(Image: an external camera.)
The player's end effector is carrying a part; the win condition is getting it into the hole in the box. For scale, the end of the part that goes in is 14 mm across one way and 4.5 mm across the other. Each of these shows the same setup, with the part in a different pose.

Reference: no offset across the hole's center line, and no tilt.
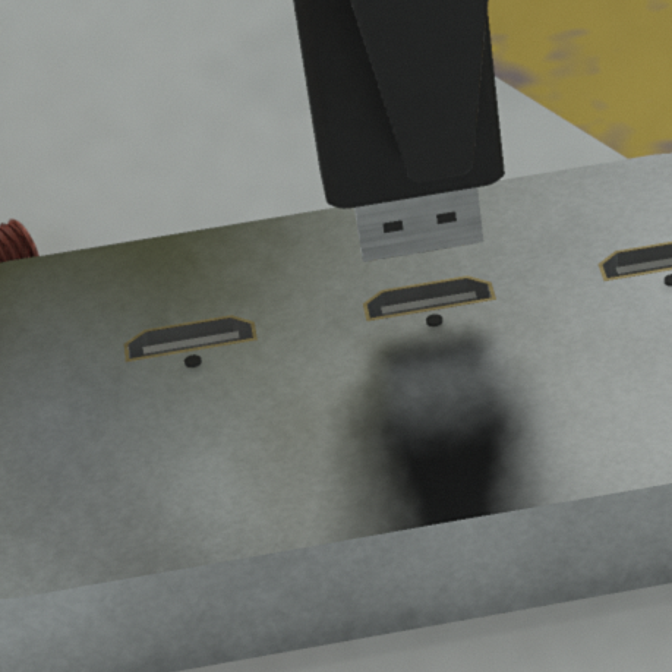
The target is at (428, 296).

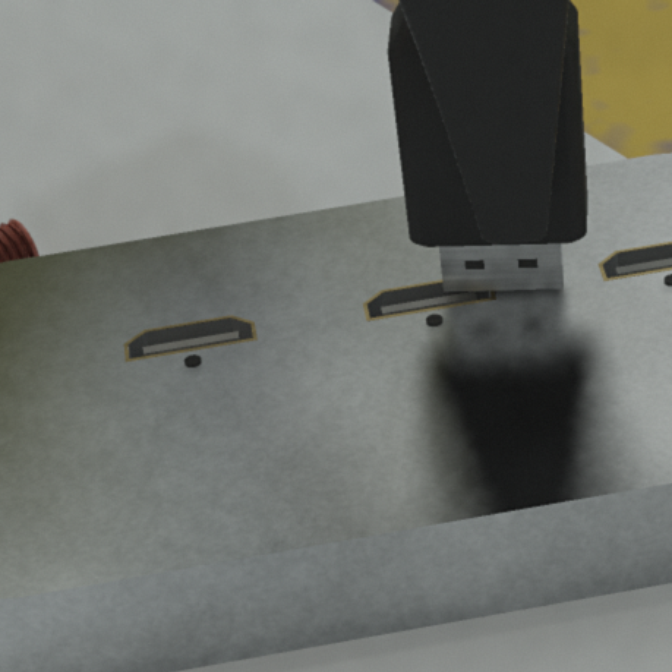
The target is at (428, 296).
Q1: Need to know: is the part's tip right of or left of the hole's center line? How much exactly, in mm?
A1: Right, 9.1 mm

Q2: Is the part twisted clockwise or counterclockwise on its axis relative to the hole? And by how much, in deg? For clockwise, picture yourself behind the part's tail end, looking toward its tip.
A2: Clockwise, 12 deg

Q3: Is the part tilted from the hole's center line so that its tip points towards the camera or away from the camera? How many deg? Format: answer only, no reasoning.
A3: Away, 7 deg

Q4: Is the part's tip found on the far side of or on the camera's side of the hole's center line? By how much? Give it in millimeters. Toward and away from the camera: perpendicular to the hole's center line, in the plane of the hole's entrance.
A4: Far side, 0.9 mm
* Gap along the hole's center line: 0.6 mm

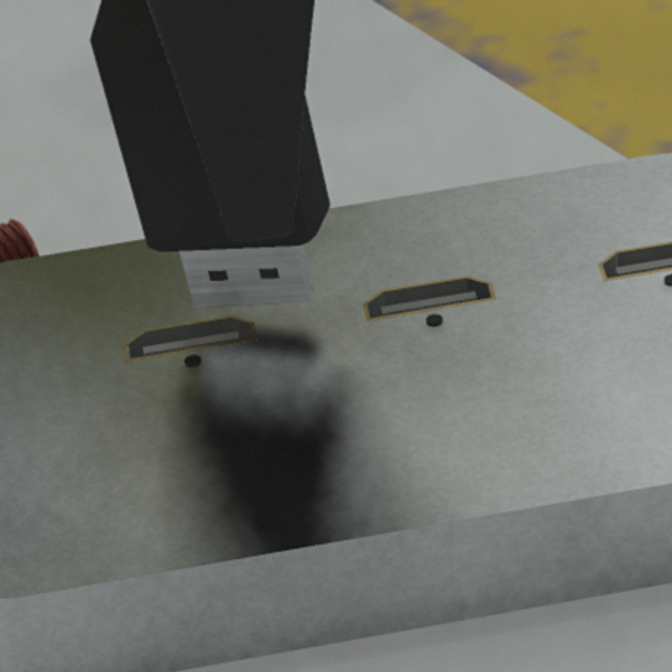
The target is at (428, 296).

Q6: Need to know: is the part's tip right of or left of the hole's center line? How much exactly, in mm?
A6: Left, 19.7 mm

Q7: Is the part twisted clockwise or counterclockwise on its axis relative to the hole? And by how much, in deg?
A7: Clockwise, 20 deg

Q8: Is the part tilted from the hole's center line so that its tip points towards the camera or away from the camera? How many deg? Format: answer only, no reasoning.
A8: Towards, 4 deg
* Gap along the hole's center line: 3.1 mm
